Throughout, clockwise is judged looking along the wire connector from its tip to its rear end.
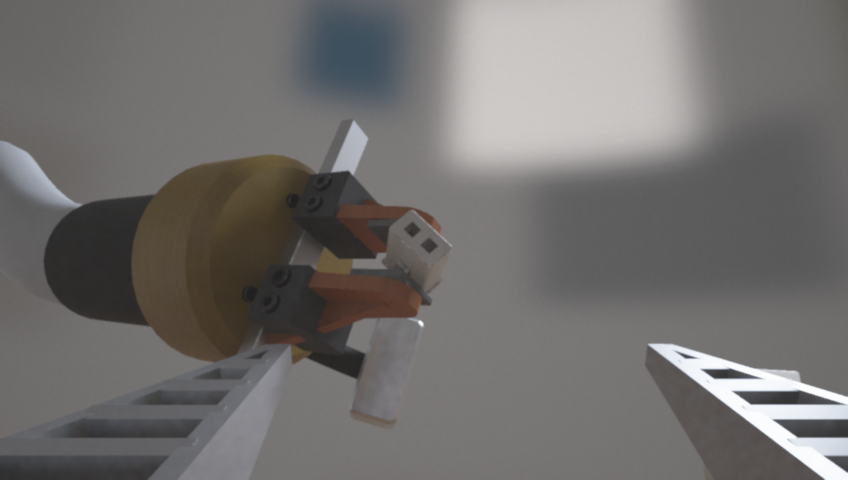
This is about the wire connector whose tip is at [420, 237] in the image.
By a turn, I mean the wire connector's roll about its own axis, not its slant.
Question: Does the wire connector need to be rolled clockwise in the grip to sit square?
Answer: no
